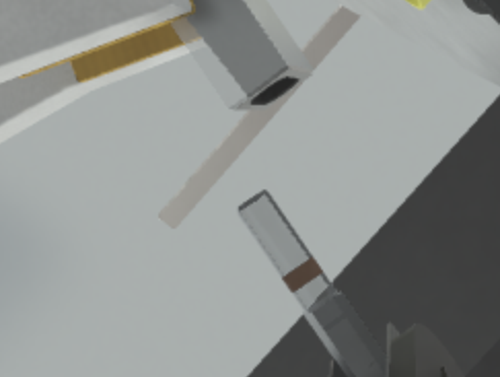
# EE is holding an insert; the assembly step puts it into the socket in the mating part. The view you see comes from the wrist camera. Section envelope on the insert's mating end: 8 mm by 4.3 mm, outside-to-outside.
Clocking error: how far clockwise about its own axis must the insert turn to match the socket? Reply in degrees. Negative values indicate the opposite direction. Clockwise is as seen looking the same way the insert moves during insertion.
-24
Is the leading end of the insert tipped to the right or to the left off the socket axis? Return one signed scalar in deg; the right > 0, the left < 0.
0
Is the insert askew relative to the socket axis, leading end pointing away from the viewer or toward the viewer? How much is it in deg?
Toward, 1 degree
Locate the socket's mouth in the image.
(275, 91)
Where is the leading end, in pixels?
(251, 201)
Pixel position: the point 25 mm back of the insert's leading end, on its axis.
(363, 364)
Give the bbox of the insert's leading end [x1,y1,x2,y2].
[236, 188, 266, 213]
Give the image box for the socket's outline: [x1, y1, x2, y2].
[251, 77, 297, 103]
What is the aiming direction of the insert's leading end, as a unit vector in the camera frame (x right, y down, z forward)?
[-0.57, -0.82, -0.01]
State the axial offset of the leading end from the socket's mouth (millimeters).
10 mm
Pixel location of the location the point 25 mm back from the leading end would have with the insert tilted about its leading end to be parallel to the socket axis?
(363, 365)
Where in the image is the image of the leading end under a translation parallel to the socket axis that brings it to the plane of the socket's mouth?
(205, 134)
